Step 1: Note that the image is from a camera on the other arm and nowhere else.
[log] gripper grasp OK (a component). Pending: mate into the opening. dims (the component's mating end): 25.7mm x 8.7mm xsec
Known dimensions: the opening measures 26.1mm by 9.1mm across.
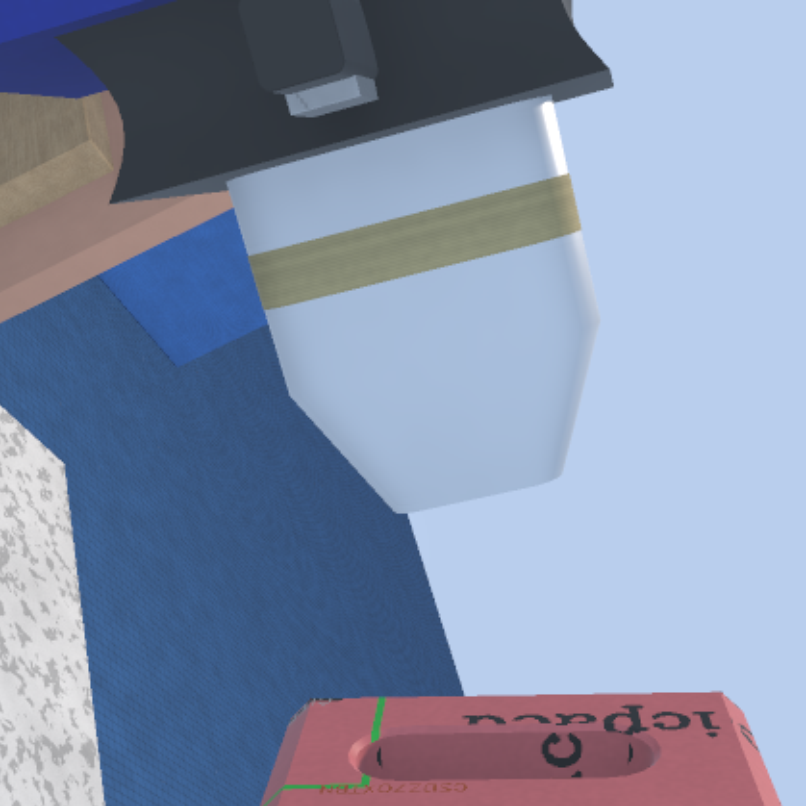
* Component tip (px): [477, 491]
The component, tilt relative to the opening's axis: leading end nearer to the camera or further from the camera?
Nearer
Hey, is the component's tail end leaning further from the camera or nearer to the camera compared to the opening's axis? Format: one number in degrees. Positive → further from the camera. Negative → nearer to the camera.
3
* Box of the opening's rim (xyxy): [355, 725, 653, 777]
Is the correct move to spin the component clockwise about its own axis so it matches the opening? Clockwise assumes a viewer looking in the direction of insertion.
No
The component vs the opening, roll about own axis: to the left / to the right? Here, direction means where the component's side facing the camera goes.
Left
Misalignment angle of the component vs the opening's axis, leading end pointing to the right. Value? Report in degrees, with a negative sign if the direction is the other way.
13
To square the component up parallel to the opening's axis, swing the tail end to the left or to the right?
Right
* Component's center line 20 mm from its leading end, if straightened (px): [471, 240]
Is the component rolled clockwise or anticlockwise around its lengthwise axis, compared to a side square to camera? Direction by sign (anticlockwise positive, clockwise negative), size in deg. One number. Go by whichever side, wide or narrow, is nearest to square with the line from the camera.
-10
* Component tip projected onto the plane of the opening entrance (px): [483, 740]
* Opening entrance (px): [504, 750]
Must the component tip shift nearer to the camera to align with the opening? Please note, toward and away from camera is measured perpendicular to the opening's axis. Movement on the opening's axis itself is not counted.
Yes
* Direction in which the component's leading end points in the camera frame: [0.24, 0.93, 0.29]
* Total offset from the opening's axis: 2.7 mm
